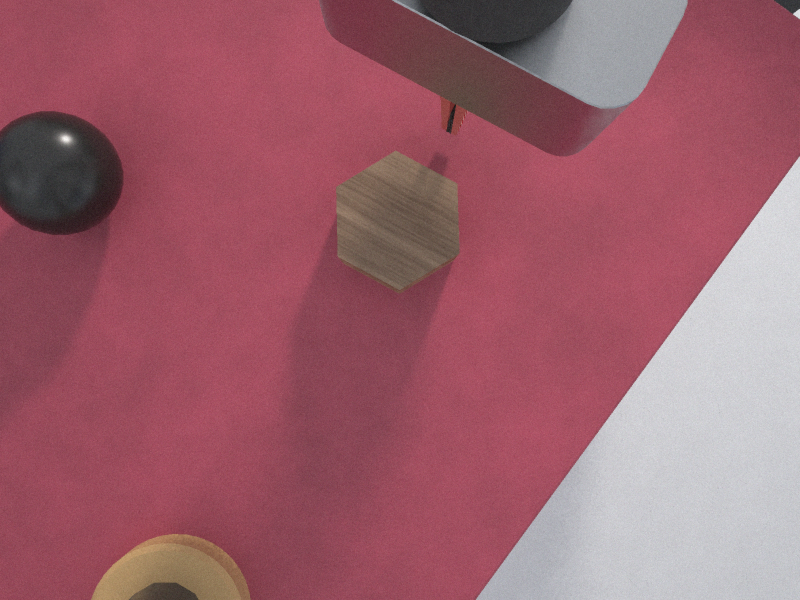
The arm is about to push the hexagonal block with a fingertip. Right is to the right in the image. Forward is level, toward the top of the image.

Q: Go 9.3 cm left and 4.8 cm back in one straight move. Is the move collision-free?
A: No
